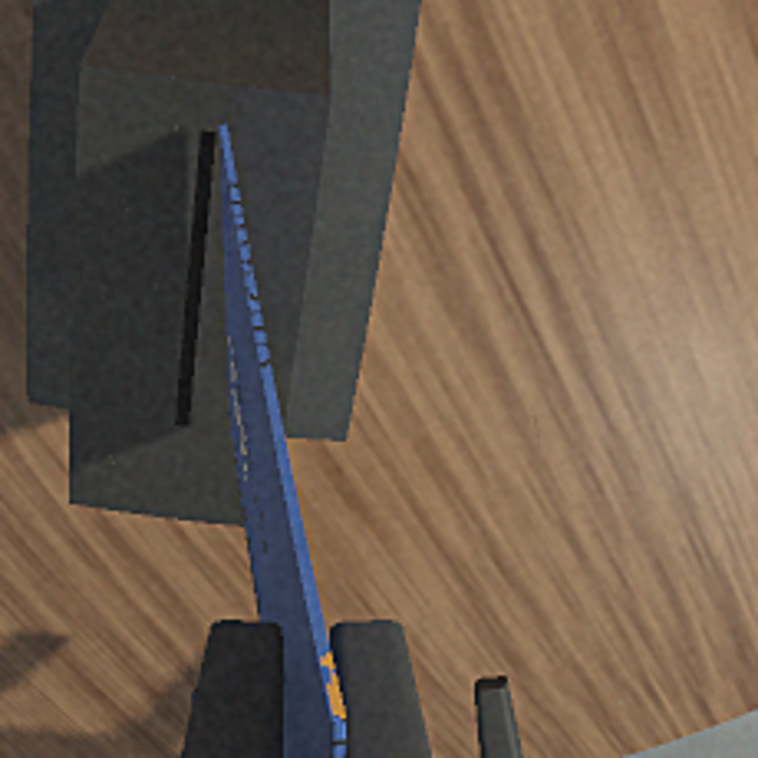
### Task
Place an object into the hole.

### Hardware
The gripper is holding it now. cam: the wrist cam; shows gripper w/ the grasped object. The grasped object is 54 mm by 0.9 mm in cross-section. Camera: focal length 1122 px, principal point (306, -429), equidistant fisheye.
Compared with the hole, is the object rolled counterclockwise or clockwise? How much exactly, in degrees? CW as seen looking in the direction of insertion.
5.9° counterclockwise
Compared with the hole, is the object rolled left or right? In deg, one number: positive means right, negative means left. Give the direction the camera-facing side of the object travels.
-5.9
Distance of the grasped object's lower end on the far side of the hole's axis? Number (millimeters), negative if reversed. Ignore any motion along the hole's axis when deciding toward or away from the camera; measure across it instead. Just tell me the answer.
-4.5
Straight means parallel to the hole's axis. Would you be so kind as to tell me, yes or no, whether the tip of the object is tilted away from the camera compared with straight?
Yes
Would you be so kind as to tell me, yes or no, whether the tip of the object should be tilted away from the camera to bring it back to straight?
No
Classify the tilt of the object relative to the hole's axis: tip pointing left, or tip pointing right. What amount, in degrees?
8.5° left
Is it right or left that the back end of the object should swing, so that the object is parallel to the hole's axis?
left
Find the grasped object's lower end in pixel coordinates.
(228, 292)
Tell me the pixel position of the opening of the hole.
(193, 293)
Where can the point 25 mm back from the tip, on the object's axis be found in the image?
(246, 412)
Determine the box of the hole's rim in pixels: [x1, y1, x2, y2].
[175, 132, 216, 425]
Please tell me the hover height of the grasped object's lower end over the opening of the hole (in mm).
4.1
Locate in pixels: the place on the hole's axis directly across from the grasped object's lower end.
(190, 311)
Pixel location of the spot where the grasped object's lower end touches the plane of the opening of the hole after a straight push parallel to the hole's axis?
(230, 274)
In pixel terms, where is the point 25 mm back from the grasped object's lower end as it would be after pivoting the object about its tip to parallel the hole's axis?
(213, 414)
